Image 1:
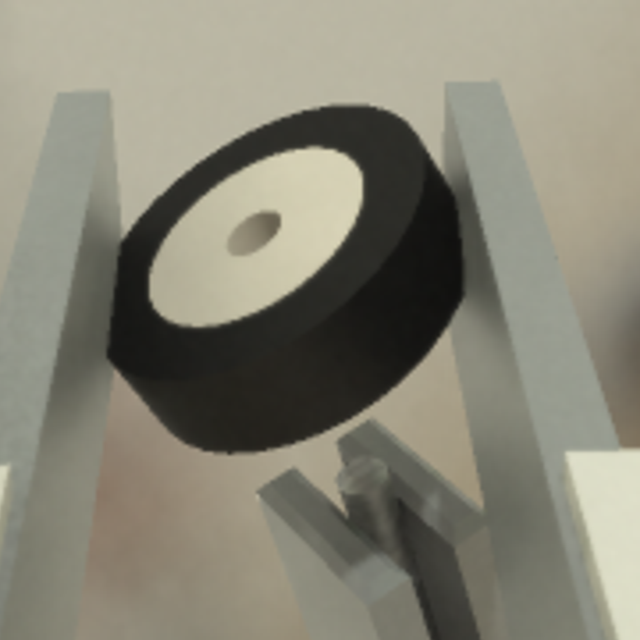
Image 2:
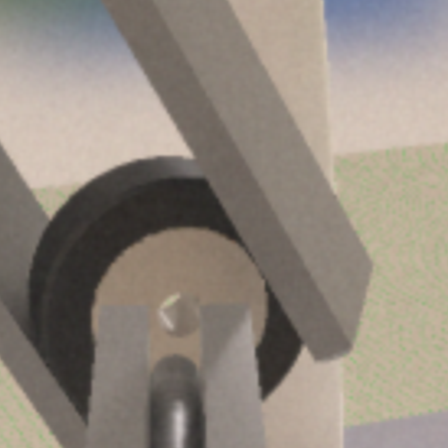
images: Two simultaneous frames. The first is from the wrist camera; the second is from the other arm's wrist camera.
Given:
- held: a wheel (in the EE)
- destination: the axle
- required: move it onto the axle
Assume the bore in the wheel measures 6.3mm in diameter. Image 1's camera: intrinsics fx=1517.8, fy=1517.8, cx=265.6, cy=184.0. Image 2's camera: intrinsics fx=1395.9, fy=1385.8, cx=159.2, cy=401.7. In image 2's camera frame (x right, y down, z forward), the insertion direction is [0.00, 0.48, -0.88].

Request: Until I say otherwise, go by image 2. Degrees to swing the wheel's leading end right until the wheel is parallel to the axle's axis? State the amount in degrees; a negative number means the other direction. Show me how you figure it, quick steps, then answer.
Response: Leading end at (181,315)
10 mm back along its center line: (163,290)
If it were straight, that would be at (180,284)
The difference has a component of 17.3 px left
At about 7.22 px/mm, that's 17.3 / 7.22 = 2.4 mm
Its back end leans asin(2.4 / 10) = 14° that way, so its leading end points right
Answer: -14

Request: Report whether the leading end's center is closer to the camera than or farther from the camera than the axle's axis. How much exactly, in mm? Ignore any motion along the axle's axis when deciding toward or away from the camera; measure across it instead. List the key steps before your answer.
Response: Image 2: leading end at (181,315), axle at (175,370)
Image 1: leading end at (309,311), axle at (359,466)
Let g be the gap along the axis, d the offset away from image 2's camera, and s the offset to the right in image 2
s ≈ 0.9 mm
In image 2 it looks 7.4 mm out along the axis: 0.46 g - 0.89 d + 0.01 s = 7.4
In image 1 it looks 16.3 mm out along the axis: 0.75 g + 0.62 d + 0.24 s = 16.3
Solving: g = 19.8 mm, d = 1.9 mm
Answer: Farther, 1.9 mm

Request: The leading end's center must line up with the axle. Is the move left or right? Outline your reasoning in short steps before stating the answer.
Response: Leading end at (181,315), axle at (175,370)
Gap along the axis ≈ 19.8 mm
Pushed straight on, it lands at (182,385)
Its miss has a component of 7.3 px right
Scale that way ≈ 8.37 px/mm
Offset = 7.3 / 8.37 = 0.9 mm
Answer: Left

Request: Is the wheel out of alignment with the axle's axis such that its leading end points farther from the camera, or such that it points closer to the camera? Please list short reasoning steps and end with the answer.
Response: Leading end at (181,315)
10 mm back along its center line: (163,290)
If it were straight, that would be at (180,284)
The difference has a component of 4.9 px farther from the camera
At about 6.56 px/mm, that's 4.9 / 6.56 = 0.7 mm
Its back end leans asin(0.7 / 10) = 4° that way, so its leading end points closer to the camera
Answer: Closer
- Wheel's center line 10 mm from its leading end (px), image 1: (261,244)
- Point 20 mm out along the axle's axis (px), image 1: (312,322)
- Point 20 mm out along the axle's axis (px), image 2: (174,301)
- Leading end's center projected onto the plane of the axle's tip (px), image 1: (355,453)
